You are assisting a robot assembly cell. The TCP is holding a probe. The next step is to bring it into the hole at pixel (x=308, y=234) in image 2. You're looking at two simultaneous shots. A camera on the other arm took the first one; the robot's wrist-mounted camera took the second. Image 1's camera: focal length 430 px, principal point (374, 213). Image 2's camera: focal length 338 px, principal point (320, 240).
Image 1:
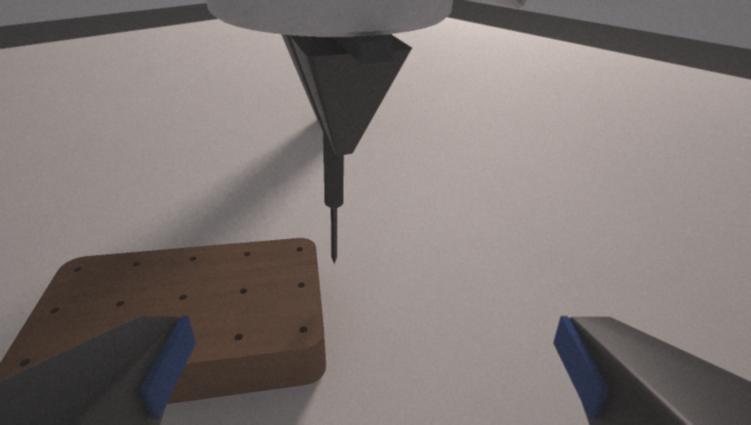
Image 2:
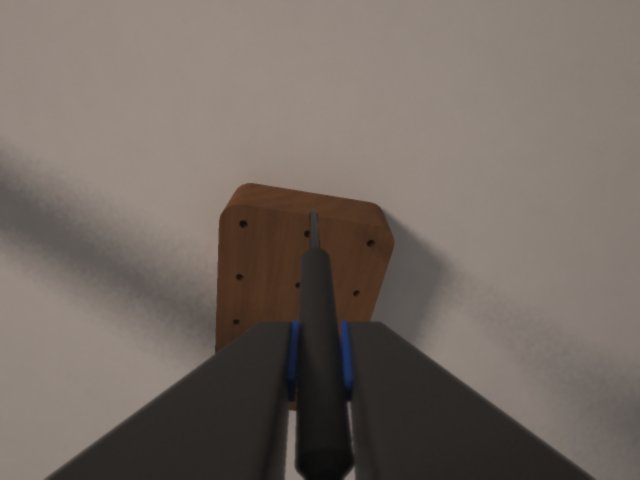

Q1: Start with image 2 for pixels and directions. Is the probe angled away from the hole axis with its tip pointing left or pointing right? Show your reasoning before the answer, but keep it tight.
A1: Tip at (313, 209)
50 mm back along its center line: (316, 281)
If it were straight, that would be at (310, 283)
The difference has a component of 6.2 px right
At about 3.66 px/mm, that's 6.2 / 3.66 = 1.7 mm
Its back end leans asin(1.7 / 50) = 2° that way, so its tip points left
So: Left
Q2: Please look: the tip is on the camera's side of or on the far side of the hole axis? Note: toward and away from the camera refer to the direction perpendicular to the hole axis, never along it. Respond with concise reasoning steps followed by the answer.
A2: Image 2: tip at (313, 209), hole at (308, 234)
Image 1: tip at (334, 263), hole at (301, 285)
Let g be the gap along the axis, d the offset away from image 2's camera, and s the offset to the right in image 2
s ≈ 1.6 mm
In image 2 it looks -9.9 mm out along the axis: 0.47 g + 0.88 d - 0.01 s = -9.9
In image 1 it looks 8.7 mm out along the axis: 0.72 g - 0.05 d - 0.7 s = 8.7
Solving: g = 12.4 mm, d = -17.9 mm
So: Camera's side
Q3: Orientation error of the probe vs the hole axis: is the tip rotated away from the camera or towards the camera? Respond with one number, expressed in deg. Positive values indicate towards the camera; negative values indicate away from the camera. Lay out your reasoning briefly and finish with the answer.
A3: If it were straight, the probe would be seen about 24° from end-on
It's seen about 23° from end-on
Its back end leans 24 - 23 = 1° towards the camera, so its tip points away from the camera
So: -1
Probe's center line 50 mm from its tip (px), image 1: (333, 182)
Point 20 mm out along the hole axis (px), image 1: (298, 256)
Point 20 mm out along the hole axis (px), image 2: (306, 257)
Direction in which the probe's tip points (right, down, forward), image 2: [-0.03, -0.47, 0.88]
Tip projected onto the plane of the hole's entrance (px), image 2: (313, 198)
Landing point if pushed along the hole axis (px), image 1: (335, 281)
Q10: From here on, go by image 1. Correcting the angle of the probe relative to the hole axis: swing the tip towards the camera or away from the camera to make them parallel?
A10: Towards
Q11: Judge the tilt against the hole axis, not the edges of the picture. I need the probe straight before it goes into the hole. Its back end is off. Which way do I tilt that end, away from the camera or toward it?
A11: Away from the camera.
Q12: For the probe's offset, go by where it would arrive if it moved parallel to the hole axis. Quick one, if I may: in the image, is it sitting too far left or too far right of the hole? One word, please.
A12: right
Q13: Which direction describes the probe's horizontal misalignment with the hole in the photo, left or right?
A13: Right
